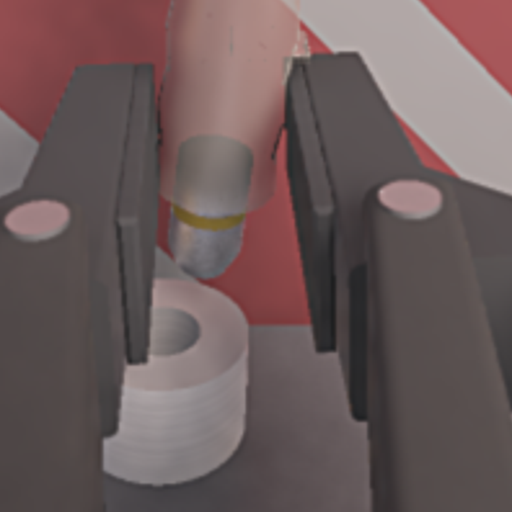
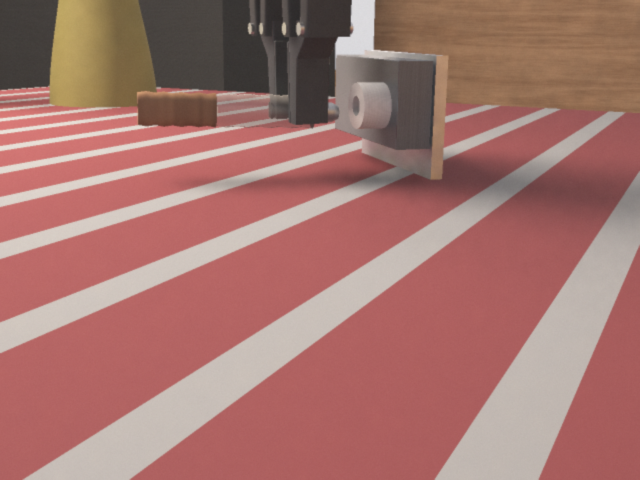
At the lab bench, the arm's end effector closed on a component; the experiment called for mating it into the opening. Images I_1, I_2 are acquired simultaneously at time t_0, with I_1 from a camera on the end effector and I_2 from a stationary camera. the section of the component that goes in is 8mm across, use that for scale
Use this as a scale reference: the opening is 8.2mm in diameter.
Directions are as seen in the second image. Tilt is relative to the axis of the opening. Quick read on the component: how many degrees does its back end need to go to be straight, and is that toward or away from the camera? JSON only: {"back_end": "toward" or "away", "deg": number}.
{"back_end": "toward", "deg": 5}
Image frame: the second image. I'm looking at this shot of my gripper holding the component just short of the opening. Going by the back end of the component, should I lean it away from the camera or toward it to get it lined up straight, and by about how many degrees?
Toward the camera, 5°
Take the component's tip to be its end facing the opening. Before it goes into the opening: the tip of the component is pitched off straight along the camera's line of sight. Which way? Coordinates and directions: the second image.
Toward the lens
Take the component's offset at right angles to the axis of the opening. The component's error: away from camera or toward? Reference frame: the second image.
Away from the camera.
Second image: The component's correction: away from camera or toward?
Toward the camera.
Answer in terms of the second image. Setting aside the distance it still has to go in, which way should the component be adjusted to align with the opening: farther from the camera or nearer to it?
Nearer
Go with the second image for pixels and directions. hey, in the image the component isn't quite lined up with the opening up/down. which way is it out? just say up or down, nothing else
down
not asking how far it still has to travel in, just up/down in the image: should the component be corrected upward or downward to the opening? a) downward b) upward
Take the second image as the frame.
b
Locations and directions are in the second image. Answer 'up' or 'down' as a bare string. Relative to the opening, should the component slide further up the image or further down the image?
up
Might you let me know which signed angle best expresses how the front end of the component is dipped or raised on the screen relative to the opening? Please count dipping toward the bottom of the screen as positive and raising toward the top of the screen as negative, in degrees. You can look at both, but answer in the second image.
+2°
